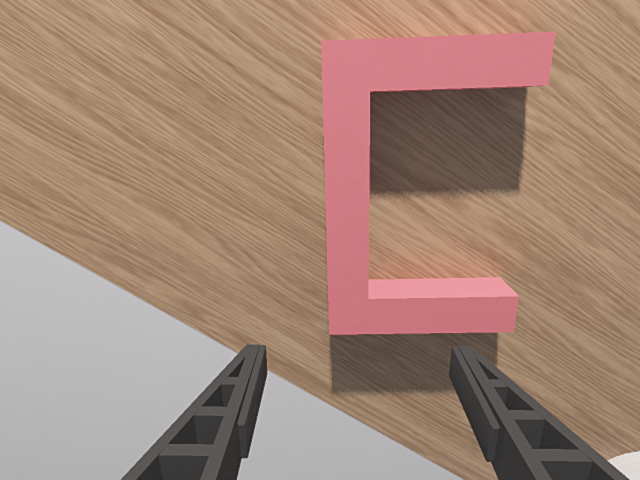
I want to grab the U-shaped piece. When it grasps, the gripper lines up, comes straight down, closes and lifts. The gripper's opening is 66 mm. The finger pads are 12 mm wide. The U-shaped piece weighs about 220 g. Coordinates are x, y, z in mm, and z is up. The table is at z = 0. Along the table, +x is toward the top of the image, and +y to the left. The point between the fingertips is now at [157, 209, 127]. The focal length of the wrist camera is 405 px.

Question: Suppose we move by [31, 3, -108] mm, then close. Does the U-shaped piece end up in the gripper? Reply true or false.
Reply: true

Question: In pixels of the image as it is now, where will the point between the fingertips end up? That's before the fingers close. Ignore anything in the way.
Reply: [342, 206]

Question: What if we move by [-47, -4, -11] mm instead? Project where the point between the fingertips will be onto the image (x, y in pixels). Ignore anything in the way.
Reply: [361, 439]
